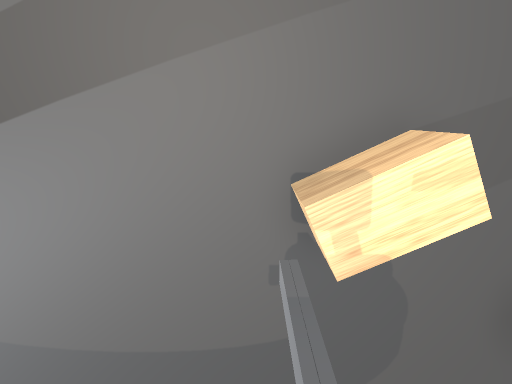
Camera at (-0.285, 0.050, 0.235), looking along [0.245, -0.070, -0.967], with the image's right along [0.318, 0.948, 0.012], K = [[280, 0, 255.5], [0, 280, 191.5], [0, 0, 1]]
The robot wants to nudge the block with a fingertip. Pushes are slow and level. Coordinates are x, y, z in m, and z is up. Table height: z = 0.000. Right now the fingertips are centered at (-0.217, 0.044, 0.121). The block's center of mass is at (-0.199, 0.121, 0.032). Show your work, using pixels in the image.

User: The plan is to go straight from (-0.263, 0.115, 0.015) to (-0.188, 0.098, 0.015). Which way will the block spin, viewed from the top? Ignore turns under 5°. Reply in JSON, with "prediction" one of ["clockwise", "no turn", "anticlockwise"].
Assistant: Center of mass: (377, 199)
Path: (341, 118) to (343, 213)
Looking along the push, its line passes 0.020 m right of the center of mass.
Pushing on the right turns it counterclockwise.
Answer: {"prediction": "anticlockwise"}
